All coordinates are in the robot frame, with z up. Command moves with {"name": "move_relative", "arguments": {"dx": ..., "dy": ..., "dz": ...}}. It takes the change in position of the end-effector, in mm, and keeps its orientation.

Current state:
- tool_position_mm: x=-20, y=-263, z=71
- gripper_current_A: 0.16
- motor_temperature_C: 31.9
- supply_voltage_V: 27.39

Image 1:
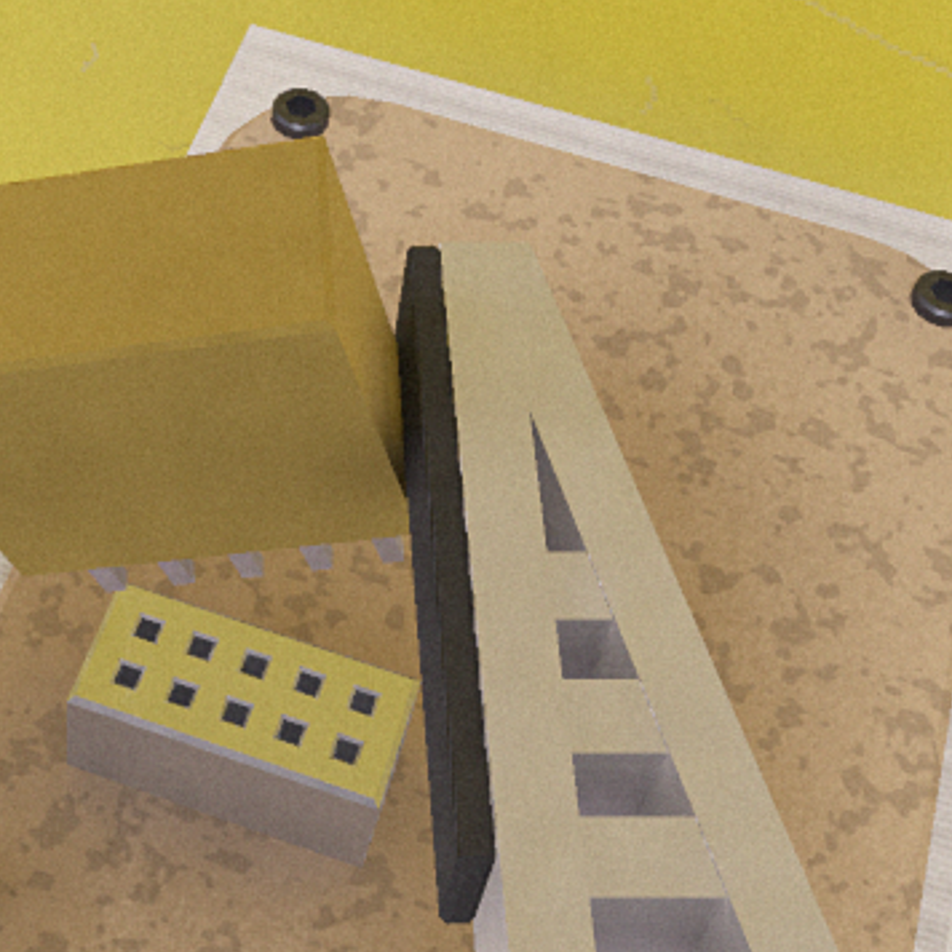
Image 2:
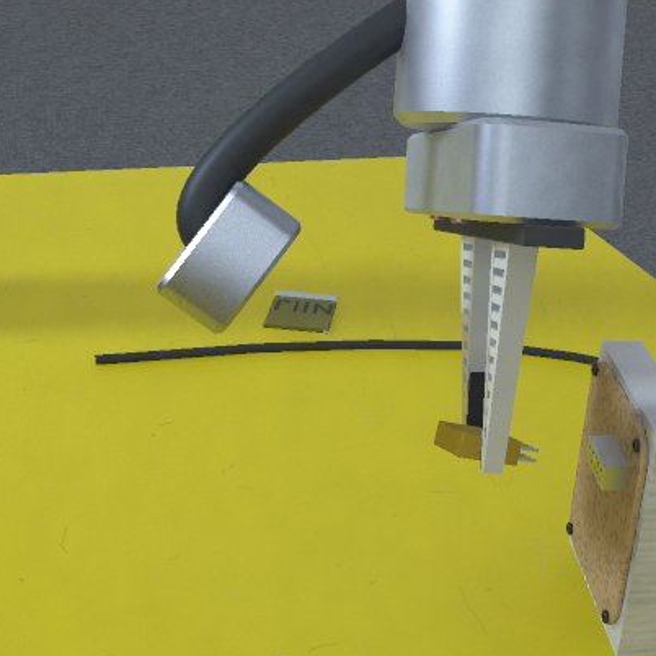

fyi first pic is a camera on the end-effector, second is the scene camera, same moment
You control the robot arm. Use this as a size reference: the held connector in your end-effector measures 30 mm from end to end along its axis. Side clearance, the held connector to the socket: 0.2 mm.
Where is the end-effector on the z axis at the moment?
71
